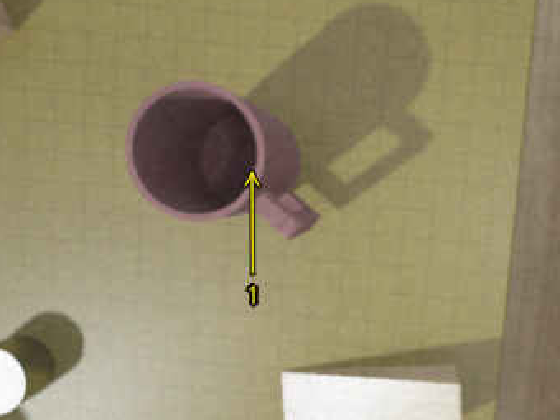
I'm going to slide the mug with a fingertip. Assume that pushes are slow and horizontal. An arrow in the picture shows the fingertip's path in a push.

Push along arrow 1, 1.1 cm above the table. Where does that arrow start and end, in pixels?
From (252, 273) to (252, 172)

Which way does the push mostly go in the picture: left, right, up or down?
up

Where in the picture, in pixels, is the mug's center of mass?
(237, 164)

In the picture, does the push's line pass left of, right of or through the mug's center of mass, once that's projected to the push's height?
Through it

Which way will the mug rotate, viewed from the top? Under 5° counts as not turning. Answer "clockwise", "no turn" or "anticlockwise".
no turn
